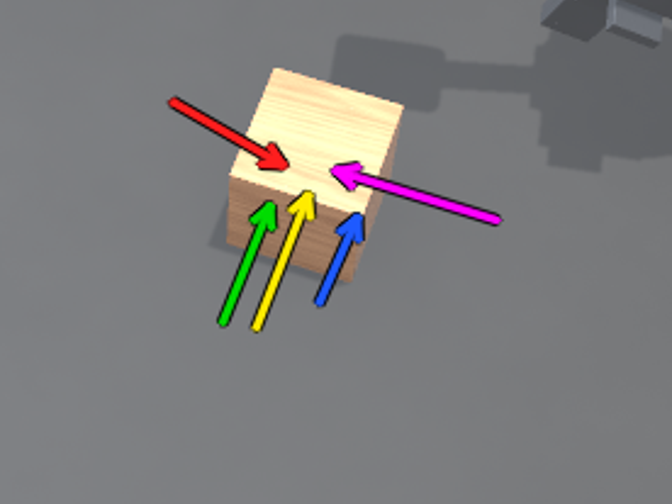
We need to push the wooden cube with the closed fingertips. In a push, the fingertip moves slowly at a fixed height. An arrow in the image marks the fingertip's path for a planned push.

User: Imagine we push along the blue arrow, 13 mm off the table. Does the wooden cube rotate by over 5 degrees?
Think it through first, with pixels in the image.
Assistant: The push goes from (319, 302) to (357, 217).
In the image, it goes mostly up.
The center of mass is at (313, 176). Projected to the push's height, it's at (311, 194).
The push's line passes right of the center of mass.
Pushing up, right of the center of mass, turns it counterclockwise.
Answer: Yes.
